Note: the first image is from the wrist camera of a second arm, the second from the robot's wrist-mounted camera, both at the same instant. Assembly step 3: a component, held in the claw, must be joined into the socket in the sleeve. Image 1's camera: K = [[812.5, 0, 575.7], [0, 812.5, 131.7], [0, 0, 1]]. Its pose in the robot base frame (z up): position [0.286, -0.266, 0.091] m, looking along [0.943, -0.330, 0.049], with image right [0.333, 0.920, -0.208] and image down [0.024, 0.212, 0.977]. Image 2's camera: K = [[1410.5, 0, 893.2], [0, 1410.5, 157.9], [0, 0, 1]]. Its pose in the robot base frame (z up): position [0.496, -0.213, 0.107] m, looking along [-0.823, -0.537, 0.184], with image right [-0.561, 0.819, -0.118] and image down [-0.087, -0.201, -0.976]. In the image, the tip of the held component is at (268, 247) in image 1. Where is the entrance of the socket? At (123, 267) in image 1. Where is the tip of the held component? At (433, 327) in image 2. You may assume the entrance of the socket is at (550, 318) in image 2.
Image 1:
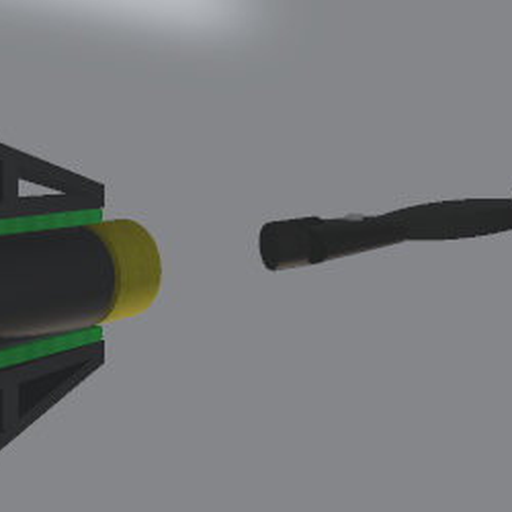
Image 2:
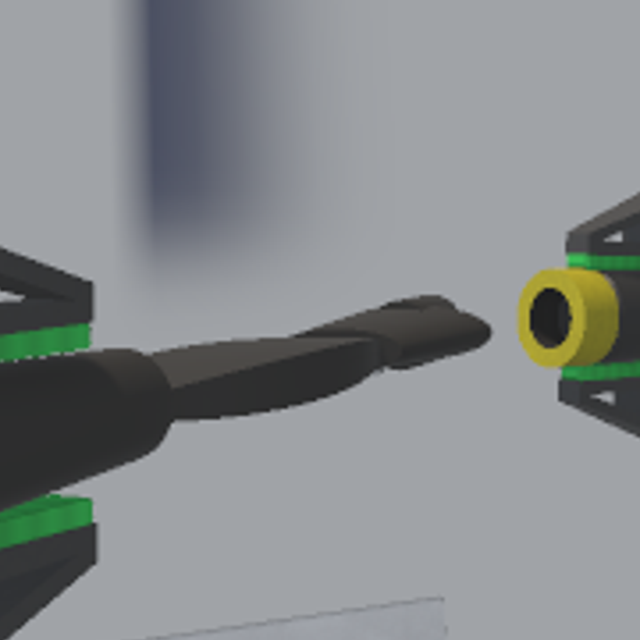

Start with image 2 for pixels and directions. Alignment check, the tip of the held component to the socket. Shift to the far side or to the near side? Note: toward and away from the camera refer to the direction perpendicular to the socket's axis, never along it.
Far side
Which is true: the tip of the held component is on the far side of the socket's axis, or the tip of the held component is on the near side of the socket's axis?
Near side
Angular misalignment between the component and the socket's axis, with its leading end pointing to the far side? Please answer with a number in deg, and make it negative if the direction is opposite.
25.6
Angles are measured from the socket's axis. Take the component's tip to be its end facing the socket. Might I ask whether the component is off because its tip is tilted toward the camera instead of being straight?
No
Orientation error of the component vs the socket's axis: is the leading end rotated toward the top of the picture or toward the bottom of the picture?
Up
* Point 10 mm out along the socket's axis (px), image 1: (184, 256)
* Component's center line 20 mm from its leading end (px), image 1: (382, 229)
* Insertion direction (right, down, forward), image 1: [-0.34, 0.00, -0.94]
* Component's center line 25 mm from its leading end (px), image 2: (314, 356)
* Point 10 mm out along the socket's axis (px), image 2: (489, 320)
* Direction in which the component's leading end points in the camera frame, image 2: [0.14, 0.00, 0.99]
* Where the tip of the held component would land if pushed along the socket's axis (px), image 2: (575, 321)
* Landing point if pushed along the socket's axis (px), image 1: (151, 269)
